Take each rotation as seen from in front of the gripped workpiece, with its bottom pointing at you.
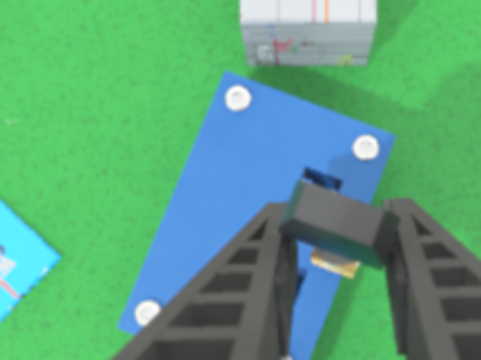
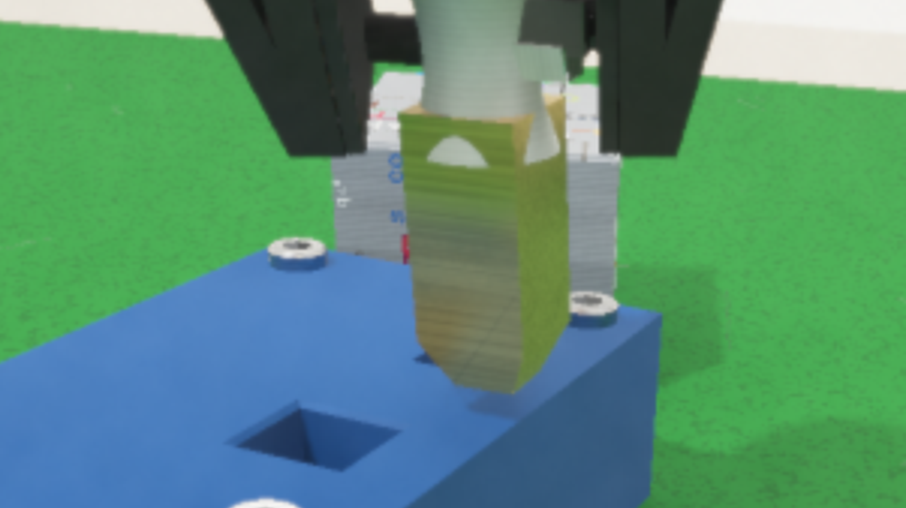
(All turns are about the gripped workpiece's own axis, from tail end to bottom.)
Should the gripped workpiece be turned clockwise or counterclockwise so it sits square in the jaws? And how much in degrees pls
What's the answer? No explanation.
Clockwise, 22°

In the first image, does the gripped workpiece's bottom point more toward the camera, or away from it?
Away

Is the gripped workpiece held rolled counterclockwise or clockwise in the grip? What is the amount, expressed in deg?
Counterclockwise, 22°
